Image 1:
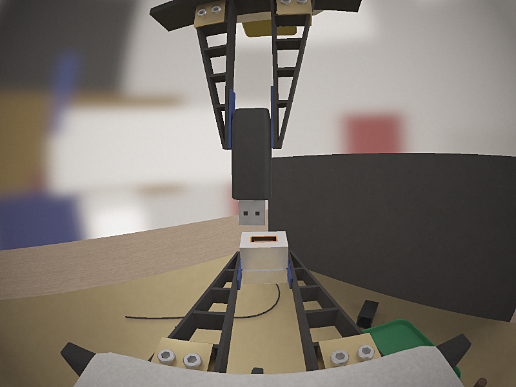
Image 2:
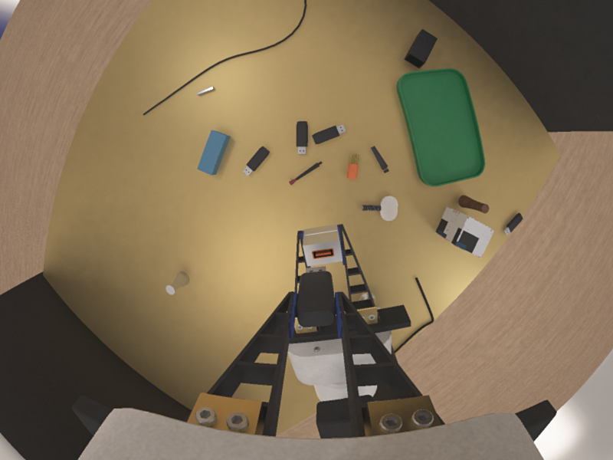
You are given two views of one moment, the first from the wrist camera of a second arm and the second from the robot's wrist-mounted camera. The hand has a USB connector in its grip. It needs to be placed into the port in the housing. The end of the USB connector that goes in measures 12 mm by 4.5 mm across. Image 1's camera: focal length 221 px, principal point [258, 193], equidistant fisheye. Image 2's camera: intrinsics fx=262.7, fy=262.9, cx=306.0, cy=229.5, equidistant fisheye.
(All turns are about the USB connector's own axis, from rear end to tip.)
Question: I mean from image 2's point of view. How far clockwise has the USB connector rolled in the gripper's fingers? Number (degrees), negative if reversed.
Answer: -6
